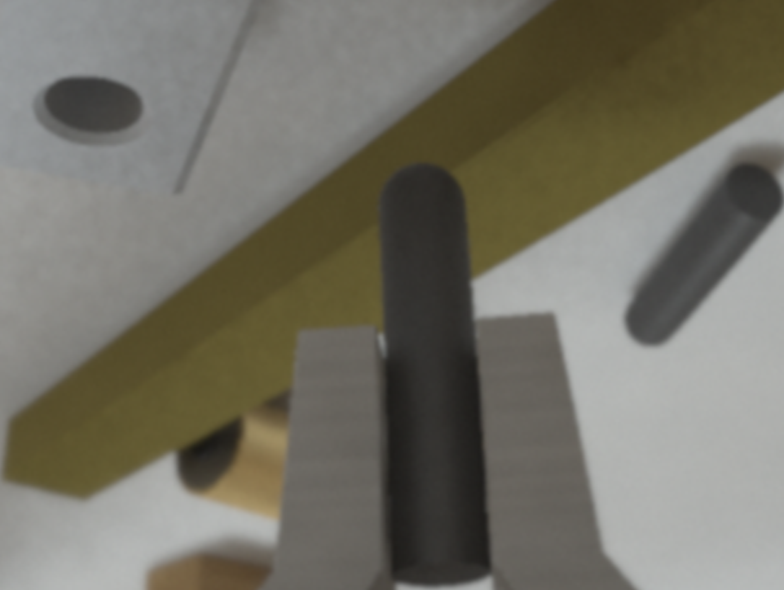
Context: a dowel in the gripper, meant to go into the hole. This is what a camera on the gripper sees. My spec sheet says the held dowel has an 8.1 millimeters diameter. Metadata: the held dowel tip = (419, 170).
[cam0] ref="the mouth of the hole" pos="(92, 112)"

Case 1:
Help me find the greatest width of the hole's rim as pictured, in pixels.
100 px

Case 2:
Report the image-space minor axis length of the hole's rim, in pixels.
58 px

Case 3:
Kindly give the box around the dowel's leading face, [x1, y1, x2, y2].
[400, 159, 439, 180]

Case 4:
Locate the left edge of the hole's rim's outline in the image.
(43, 110)

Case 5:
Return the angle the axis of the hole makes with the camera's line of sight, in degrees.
55 degrees

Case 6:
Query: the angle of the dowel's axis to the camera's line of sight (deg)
57 degrees

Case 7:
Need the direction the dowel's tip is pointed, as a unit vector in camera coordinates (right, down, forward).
[0.00, -0.85, 0.52]

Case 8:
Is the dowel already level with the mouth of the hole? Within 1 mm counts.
Yes

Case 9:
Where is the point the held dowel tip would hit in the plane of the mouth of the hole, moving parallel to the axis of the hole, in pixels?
(419, 168)

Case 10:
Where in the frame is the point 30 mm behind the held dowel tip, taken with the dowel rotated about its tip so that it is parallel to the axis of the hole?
(428, 476)

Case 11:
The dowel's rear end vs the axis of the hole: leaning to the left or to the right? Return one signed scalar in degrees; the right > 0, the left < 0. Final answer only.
1

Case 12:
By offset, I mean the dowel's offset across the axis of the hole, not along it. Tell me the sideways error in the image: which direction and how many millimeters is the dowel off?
Right, 30.1 mm

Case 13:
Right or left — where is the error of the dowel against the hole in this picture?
Right

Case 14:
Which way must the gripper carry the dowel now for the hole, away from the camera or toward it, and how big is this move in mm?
Toward the camera, 6.6 mm.

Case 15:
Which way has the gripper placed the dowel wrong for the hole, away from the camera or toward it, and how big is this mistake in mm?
Away from the camera, 6.6 mm.
